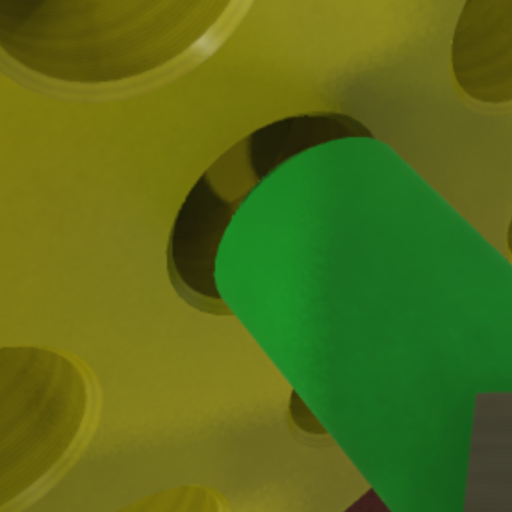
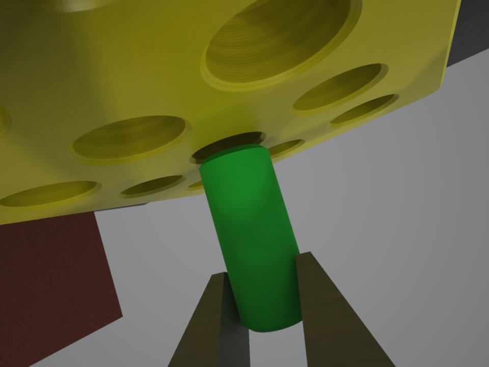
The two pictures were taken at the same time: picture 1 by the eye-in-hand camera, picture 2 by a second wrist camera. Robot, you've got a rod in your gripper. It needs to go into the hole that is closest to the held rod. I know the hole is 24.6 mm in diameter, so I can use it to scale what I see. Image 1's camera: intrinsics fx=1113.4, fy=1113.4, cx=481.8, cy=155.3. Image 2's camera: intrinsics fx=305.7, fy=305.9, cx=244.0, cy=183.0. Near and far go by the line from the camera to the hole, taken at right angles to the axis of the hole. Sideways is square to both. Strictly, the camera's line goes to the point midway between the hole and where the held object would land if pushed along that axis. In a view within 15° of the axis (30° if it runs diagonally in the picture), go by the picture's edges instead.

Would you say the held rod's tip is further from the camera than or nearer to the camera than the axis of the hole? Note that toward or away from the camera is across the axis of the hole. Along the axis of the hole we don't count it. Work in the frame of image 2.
further

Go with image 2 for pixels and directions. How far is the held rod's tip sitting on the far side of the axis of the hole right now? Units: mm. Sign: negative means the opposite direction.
2

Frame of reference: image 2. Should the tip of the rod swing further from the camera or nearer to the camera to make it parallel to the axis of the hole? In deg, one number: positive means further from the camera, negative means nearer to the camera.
1

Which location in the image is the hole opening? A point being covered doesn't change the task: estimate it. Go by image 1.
(280,217)

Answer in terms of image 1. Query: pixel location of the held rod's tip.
(304,218)

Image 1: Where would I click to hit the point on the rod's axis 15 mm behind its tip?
(384,306)

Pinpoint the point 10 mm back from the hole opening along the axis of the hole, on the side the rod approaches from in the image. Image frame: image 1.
(331,271)

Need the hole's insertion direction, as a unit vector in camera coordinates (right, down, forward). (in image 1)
[-0.63, -0.54, 0.56]

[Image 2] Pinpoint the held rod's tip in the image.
(232,154)

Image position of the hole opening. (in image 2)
(228,149)

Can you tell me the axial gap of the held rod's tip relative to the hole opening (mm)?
2

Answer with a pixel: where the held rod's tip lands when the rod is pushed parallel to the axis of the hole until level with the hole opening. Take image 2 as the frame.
(230,149)

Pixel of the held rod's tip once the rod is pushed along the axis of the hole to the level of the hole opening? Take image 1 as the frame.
(295,208)
